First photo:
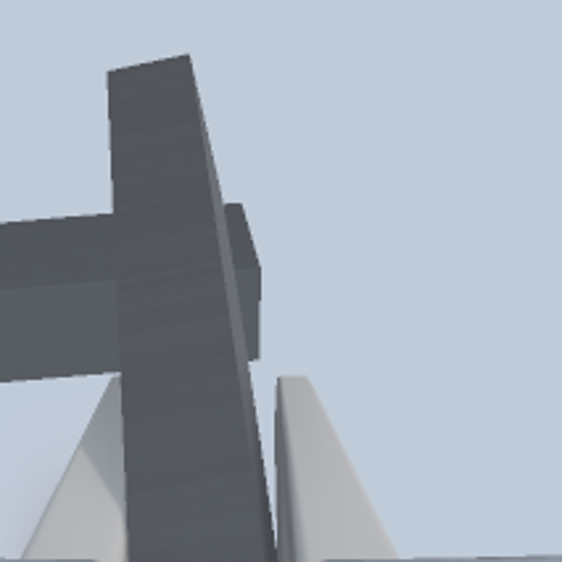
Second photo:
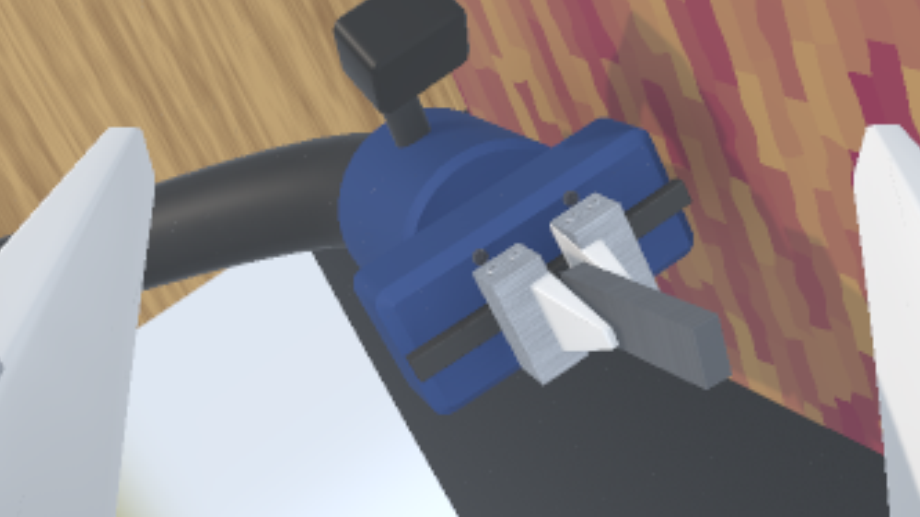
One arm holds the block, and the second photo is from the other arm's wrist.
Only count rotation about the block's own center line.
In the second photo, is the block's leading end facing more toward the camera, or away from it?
toward

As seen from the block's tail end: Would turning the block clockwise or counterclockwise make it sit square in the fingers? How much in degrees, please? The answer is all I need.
clockwise, 10°

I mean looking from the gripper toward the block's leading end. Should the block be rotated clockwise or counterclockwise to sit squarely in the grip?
clockwise

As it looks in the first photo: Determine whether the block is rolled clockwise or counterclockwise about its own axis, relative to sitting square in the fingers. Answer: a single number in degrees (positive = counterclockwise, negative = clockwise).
10

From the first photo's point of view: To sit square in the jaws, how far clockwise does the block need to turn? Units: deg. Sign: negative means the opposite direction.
10
